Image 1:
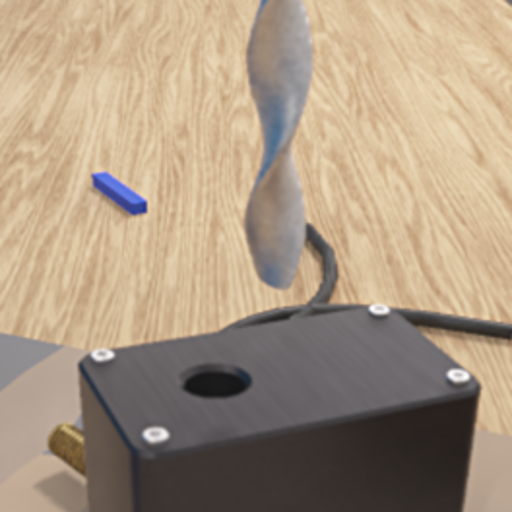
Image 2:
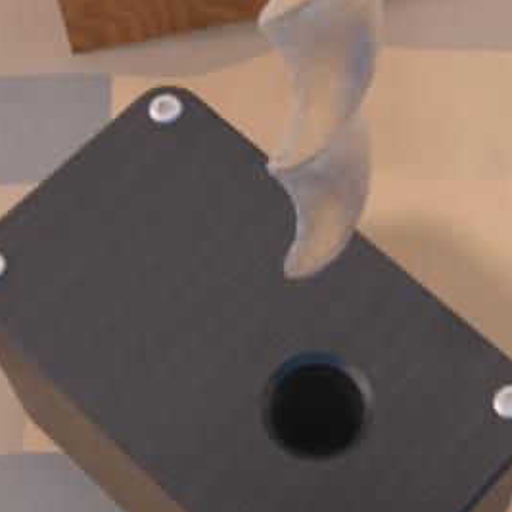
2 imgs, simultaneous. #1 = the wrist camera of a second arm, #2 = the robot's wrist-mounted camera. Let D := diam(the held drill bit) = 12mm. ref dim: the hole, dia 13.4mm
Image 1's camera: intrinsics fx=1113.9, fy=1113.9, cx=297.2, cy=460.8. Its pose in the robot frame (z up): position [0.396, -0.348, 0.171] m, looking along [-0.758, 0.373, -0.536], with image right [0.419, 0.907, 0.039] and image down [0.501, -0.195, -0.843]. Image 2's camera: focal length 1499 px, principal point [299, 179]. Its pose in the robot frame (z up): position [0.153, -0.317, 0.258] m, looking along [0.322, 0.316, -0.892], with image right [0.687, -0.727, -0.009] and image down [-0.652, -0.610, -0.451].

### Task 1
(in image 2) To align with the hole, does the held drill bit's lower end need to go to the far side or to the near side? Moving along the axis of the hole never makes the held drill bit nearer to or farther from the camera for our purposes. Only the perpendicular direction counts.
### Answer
Near side
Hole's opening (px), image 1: [215, 380]
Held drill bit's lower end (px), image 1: [273, 278]
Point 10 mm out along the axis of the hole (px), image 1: [215, 338]
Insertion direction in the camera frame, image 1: [-0.04, 0.84, 0.54]
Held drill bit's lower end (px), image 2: [319, 245]
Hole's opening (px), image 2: [317, 405]
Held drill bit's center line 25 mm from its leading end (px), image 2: [319, 154]
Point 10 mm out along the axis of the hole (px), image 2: [317, 382]
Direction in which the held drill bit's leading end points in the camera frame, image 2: [0.01, 0.45, 0.89]
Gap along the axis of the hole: 0.0259 m
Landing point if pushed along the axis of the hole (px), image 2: [318, 320]
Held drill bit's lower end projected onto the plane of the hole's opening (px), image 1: [269, 393]

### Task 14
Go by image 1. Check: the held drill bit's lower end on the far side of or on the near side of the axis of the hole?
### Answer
Near side

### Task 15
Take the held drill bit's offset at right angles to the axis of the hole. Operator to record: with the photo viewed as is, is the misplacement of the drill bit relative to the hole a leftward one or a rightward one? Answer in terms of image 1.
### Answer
Rightward
